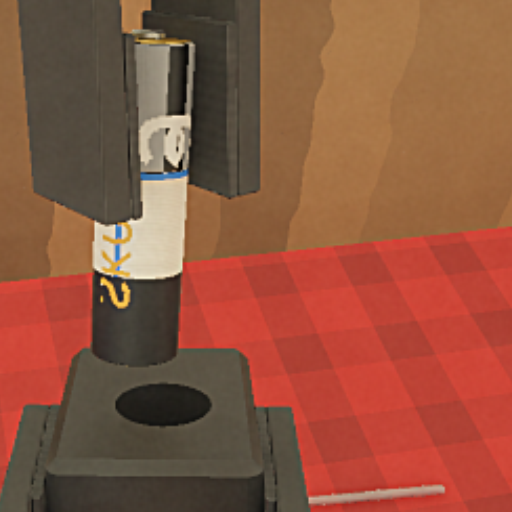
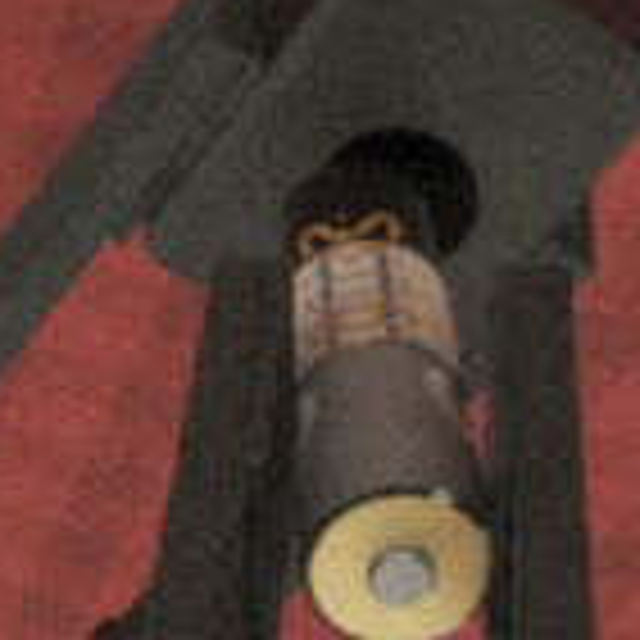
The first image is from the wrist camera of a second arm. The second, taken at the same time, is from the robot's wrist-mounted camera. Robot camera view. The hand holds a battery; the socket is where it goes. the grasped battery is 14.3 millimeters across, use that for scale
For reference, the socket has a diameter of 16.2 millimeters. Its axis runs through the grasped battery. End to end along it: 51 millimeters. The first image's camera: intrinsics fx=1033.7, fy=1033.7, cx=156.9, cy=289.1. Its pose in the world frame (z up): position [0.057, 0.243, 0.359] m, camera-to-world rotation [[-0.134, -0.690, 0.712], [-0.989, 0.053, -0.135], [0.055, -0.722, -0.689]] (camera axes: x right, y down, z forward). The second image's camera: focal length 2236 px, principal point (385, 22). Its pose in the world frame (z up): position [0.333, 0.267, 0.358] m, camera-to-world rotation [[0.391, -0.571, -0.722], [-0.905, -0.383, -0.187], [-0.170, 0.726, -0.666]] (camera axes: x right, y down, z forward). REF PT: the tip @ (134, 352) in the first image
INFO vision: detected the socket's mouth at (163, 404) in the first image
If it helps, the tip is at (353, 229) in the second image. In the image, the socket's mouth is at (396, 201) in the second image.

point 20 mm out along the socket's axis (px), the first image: (163, 291)
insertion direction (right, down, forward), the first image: [0.00, 0.94, 0.34]
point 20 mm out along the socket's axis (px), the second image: (397, 315)
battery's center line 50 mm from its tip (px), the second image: (400, 571)
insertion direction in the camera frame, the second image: [0.00, -0.43, 0.90]
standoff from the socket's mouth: 9.5 mm
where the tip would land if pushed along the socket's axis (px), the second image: (354, 178)
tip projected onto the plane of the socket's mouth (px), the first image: (134, 404)
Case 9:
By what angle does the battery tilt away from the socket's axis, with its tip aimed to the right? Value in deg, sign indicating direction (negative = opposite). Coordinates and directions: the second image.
-5
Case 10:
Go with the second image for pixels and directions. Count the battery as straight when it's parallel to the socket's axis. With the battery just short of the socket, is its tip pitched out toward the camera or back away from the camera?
Back away from the camera
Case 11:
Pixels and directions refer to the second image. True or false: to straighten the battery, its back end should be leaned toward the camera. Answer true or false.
false
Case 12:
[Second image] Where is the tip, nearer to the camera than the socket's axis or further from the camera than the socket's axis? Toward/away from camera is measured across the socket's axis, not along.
nearer
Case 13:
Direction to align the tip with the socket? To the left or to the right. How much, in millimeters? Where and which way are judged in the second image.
right, 4.1 mm
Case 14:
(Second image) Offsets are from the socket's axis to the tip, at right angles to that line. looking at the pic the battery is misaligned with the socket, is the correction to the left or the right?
to the right
